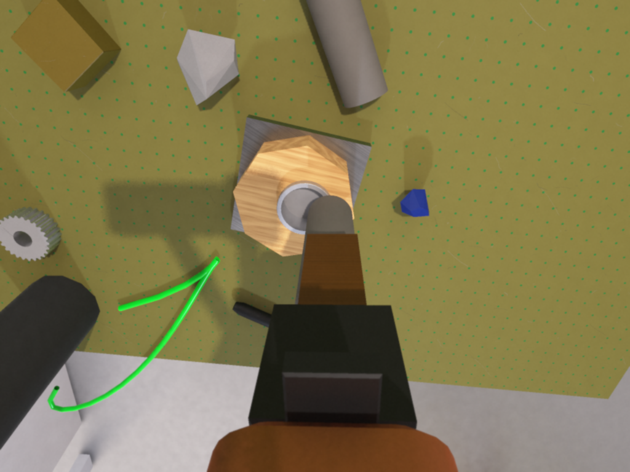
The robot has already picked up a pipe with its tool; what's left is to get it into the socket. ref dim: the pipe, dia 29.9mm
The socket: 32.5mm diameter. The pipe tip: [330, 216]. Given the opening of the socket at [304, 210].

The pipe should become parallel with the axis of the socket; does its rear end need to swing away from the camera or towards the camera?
Away

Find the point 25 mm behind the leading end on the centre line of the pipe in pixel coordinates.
[329, 231]

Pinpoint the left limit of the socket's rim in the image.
[280, 208]

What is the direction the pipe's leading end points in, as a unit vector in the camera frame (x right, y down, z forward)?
[0.04, -0.43, 0.90]

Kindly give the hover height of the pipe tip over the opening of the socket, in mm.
5.1 mm

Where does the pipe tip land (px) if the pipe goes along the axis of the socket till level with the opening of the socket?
[330, 213]

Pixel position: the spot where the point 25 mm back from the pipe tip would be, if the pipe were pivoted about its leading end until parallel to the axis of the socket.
[330, 233]
